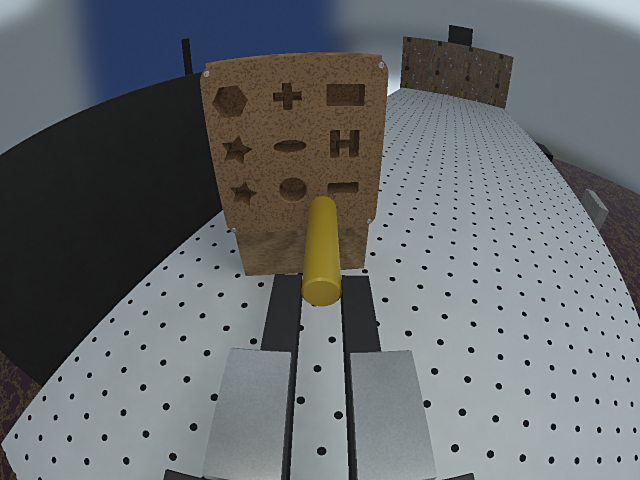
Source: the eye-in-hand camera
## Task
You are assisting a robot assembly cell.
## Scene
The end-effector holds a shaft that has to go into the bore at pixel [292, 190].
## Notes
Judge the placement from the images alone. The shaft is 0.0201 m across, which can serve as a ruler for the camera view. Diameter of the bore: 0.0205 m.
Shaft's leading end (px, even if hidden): (322, 207)
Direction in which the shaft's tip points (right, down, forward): [0.00, -0.56, 0.83]
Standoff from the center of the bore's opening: 7.3 mm
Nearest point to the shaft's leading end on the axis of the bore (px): (292, 195)
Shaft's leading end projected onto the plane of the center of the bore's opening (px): (321, 202)

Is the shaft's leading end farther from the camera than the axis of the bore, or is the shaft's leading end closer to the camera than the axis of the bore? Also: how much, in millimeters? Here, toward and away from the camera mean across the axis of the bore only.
13.2 mm farther

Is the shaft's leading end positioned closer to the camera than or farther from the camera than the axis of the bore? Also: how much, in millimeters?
13.2 mm farther

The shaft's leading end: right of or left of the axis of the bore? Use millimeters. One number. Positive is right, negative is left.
+21.2

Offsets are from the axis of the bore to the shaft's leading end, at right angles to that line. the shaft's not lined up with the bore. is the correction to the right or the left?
to the left

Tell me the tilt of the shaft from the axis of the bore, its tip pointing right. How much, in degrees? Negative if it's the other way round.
+5

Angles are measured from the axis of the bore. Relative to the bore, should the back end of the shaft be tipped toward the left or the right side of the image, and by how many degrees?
Toward the right side, 5 degrees

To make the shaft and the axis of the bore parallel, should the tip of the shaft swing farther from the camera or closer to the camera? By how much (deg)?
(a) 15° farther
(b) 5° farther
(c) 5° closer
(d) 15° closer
c
